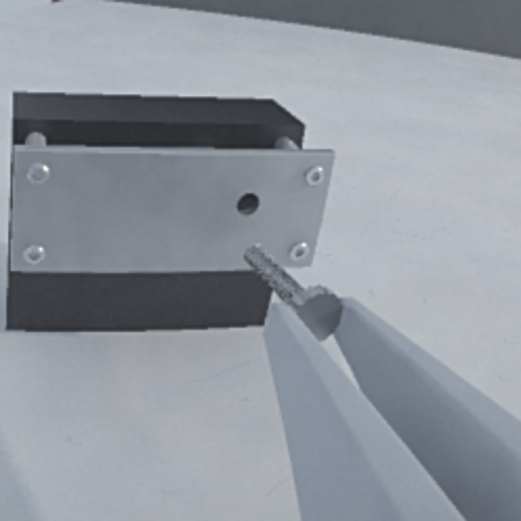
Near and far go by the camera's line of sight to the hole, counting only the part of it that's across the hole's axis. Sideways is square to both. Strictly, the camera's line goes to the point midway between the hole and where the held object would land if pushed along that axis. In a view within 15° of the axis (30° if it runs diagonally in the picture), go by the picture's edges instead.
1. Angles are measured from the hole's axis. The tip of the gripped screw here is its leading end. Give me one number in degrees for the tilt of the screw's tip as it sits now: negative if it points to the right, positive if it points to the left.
+6°
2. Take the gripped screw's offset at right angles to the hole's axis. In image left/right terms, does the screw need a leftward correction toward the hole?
No
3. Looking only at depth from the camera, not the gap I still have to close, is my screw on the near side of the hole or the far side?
It's on the far side.
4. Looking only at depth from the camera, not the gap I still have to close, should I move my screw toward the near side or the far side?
Toward the near side.
